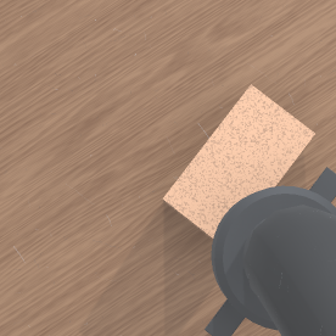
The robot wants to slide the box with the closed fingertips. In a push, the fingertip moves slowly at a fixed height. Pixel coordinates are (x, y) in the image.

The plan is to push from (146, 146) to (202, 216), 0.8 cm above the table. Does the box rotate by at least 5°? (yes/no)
yes
